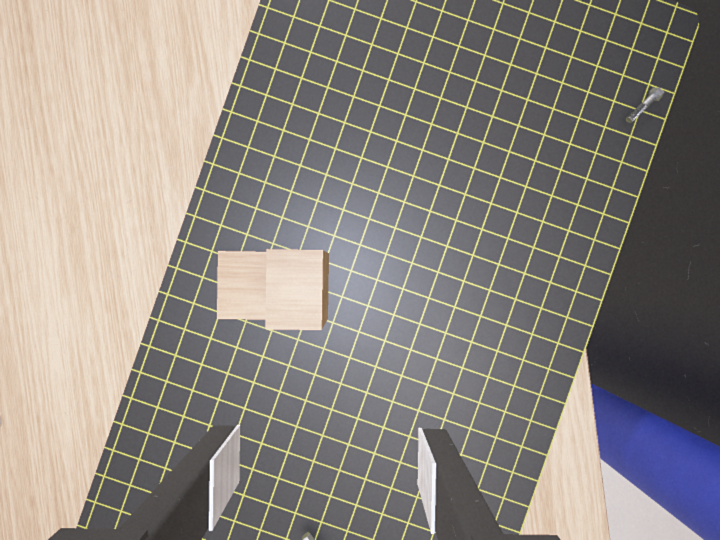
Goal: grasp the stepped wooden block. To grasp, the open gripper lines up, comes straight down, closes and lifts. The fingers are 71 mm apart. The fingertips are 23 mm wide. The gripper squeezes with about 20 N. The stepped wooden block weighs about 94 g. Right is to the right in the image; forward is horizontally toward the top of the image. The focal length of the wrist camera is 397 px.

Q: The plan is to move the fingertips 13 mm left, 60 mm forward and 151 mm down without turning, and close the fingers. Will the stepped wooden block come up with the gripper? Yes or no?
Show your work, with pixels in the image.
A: Open fingertips: (281, 285) and (372, 287)
Their height above the table: 25 mm
Way in: a finger hits the stepped wooden block at (270, 304).
Answer: No

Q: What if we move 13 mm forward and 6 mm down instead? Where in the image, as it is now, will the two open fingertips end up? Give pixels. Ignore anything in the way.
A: (244, 416) and (415, 419)

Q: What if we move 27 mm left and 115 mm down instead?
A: (249, 375) and (353, 377)

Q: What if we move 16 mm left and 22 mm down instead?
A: (219, 430) and (376, 433)

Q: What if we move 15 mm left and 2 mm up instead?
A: (200, 455) and (380, 458)
